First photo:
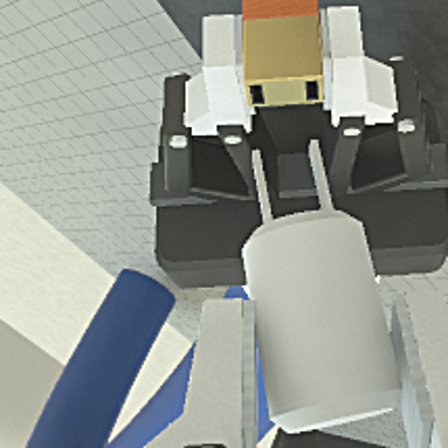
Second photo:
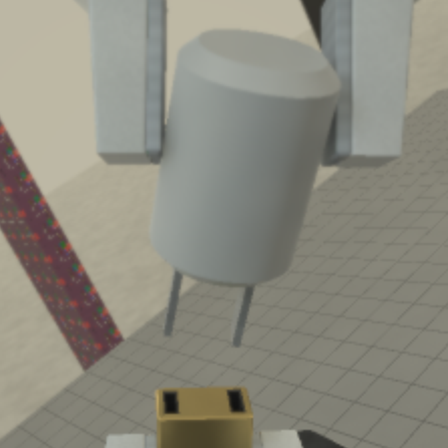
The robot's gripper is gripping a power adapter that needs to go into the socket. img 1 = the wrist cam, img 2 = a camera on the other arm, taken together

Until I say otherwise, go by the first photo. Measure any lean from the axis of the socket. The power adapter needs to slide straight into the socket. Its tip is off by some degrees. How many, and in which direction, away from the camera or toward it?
9 degrees, toward the camera.
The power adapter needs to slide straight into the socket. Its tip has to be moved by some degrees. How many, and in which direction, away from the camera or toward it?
9 degrees, away from the camera.
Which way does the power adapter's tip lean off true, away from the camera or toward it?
Toward
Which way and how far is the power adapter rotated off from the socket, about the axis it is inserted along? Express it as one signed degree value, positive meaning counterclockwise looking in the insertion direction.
-5°
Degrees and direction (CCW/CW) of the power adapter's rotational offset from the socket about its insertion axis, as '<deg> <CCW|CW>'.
5 CW
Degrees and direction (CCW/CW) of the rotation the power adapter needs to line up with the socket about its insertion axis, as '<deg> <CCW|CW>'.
5 CCW
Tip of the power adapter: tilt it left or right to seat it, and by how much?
Right by 9°
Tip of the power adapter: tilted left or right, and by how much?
Left by 9°
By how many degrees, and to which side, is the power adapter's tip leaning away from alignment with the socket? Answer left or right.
9 degrees, left
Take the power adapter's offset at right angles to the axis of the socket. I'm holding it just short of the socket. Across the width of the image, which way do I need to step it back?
To the right.
